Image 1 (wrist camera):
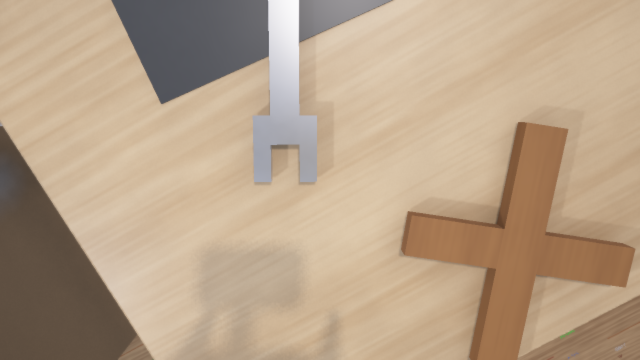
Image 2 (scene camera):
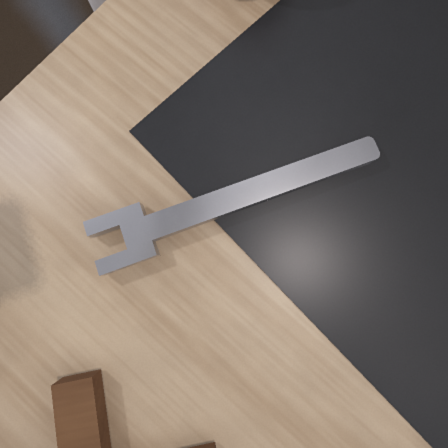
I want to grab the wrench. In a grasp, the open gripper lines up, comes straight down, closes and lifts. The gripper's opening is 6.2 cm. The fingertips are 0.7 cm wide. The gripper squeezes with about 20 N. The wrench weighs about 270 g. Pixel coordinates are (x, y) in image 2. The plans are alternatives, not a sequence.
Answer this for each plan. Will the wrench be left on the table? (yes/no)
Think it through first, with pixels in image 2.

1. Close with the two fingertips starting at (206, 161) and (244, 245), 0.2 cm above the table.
Way in: clear.
The fingers overlap it by 0.7 cm from their tips.
Width at the pads: 1.6 cm
Once gripped, the pads press on it head-on.
Weight: about 270 g
Center of mass: (224, 202), 0.1 cm horizontally from the middle of where it's gripped
The pads can hold that.
Answer: no

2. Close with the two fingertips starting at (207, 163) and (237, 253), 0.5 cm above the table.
Way in: clear.
The fingers overlap it by 0.5 cm from their tips.
Width at the pads: 1.6 cm
Once gripped, the pads press on it head-on.
Weight: about 270 g
Center of mass: (224, 202), 0.3 cm horizontally from the middle of where it's gripped
The pads can hold that.
Answer: no

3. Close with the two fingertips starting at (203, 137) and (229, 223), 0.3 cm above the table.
Way in: clear.
The fingers overlap it by 0.7 cm from their tips.
Width at the pads: 1.5 cm
Once gripped, the pads press on it head-on.
Weight: about 270 g
Center of mass: (224, 202), 0.1 cm horizontally from the middle of where it's gripped
The pads can hold that.
Answer: no

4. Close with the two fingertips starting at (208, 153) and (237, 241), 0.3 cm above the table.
Way in: clear.
The fingers overlap it by 0.6 cm from their tips.
Width at the pads: 1.6 cm
Once gripped, the pads press on it head-on.
Weight: about 270 g
Center of mass: (224, 202), 0.1 cm horizontally from the middle of where it's gripped
The pads can hold that.
Answer: no

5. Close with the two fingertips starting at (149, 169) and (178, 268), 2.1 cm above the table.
Way in: clear.
Between the pads: nothing. They close 1.1 cm short of it.
Answer: yes
